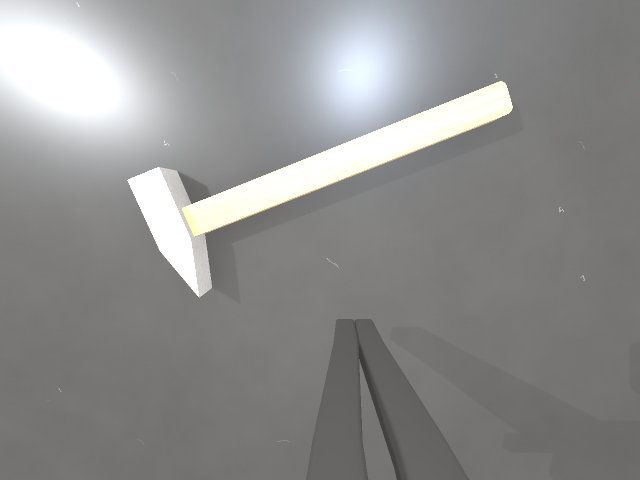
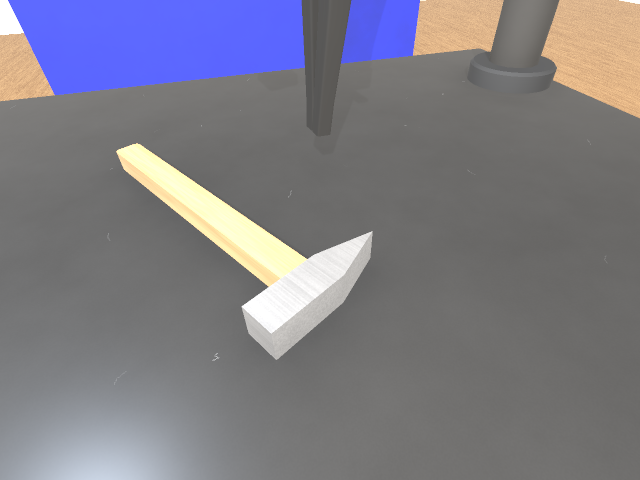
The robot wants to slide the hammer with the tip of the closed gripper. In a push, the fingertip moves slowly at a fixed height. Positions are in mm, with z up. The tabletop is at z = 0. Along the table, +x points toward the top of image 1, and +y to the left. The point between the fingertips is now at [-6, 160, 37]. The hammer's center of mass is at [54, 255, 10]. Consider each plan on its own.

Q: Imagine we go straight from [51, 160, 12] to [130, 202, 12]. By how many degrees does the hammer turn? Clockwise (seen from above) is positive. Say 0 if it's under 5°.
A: -41

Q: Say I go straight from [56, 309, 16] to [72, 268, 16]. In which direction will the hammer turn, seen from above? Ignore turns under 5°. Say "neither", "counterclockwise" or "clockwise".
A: clockwise

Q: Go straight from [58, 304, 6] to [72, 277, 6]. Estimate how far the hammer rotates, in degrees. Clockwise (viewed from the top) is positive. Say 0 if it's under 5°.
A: 23

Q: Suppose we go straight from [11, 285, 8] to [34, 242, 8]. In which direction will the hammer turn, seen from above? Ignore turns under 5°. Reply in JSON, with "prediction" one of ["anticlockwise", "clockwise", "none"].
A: {"prediction": "anticlockwise"}

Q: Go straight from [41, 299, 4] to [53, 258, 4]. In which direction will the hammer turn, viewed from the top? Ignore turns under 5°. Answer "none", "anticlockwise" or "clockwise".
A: none

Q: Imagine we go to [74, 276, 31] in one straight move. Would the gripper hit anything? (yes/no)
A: no

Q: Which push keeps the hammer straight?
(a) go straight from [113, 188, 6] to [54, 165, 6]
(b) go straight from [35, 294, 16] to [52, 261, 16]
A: (b)
